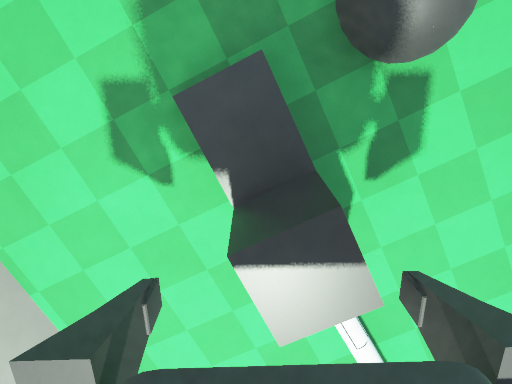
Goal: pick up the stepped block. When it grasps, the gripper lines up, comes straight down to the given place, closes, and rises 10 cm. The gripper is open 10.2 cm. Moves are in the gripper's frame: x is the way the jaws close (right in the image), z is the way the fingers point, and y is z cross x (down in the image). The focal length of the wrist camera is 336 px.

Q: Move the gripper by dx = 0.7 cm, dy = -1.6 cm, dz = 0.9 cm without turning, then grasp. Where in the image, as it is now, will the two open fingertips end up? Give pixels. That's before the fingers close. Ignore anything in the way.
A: [179, 247] and [412, 241]

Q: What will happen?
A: It's held firmly, and lifts cleanly.
